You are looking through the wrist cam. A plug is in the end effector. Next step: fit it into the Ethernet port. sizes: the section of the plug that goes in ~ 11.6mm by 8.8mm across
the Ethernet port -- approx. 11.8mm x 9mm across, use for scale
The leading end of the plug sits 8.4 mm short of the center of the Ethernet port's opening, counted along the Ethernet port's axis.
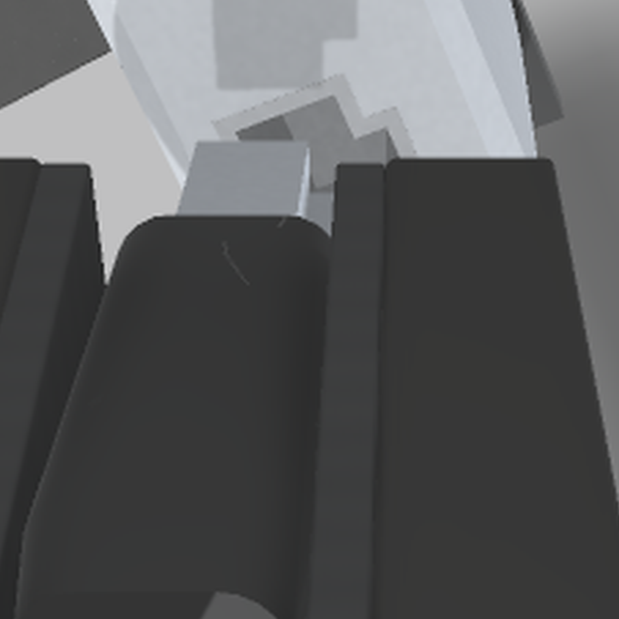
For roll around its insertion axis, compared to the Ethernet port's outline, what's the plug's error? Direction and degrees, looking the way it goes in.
Clockwise 22°
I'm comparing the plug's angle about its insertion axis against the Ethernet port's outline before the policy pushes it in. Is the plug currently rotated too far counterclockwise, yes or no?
No.
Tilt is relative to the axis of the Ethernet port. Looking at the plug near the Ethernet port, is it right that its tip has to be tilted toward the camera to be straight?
Yes
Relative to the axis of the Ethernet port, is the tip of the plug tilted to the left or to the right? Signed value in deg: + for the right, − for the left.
1
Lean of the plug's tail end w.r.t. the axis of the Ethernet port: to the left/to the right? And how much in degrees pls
1 degree left
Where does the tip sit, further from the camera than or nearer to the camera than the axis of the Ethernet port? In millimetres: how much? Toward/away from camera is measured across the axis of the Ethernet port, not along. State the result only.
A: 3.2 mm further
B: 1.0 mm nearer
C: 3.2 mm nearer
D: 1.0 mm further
B
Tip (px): x=256, y=229
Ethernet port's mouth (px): x=321, y=191
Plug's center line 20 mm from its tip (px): x=226, y=386
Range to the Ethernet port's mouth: 13.2 cm
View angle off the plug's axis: 24 degrees
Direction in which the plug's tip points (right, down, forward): [0.00, -0.43, 0.90]
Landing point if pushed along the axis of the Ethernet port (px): x=264, y=171
